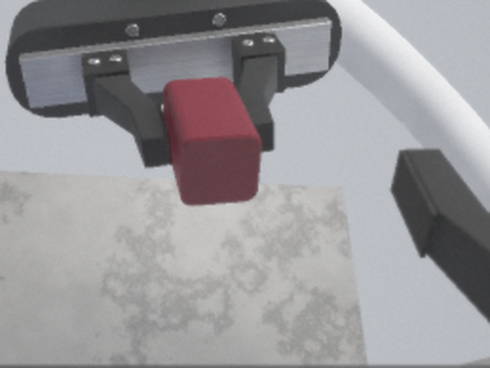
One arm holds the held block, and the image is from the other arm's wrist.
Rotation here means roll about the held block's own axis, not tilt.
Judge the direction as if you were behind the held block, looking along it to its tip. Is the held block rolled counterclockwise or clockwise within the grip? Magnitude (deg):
4 deg counterclockwise
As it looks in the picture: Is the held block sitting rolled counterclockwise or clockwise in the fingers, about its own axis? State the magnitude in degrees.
4 deg clockwise
